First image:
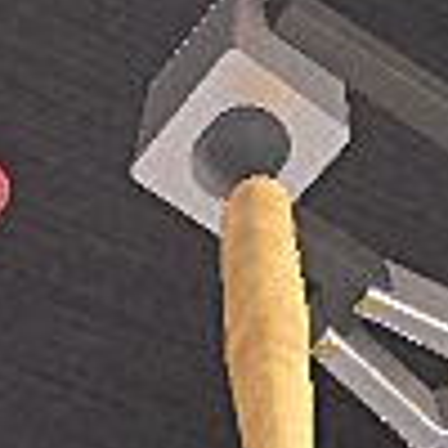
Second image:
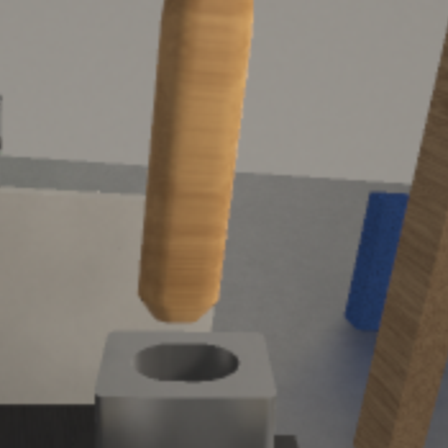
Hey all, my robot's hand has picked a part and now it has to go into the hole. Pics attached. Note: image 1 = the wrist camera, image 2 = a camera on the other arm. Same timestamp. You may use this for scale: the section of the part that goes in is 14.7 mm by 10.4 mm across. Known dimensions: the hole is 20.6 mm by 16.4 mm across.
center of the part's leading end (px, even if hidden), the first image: (253,205)
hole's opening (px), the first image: (239,154)
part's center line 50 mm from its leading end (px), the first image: (267,343)
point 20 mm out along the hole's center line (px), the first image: (236,205)
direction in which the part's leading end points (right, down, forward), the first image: [-0.05, -0.45, 0.89]
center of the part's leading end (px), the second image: (175,316)
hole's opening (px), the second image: (185,361)
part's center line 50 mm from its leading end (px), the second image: (206,23)
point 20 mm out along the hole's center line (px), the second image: (186,262)
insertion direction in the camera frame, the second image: [0.00, 0.93, 0.36]
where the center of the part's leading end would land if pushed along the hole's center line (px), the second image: (175,373)
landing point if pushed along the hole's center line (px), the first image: (254,175)

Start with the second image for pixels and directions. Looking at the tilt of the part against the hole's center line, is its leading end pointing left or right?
left

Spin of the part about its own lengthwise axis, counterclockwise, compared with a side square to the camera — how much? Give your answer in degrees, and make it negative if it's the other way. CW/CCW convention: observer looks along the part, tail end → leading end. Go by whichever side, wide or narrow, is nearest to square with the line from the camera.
+16

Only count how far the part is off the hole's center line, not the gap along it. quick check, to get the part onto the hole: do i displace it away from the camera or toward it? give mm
away from the camera, 4.9 mm

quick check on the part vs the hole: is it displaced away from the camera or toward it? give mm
toward the camera, 4.9 mm

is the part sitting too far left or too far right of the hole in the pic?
too far left

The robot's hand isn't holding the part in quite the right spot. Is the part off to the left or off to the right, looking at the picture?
It's off to the left.

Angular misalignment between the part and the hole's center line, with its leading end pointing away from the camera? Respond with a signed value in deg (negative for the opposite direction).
0

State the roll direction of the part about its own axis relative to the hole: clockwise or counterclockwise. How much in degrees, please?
counterclockwise, 14°

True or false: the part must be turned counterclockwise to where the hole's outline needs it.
False
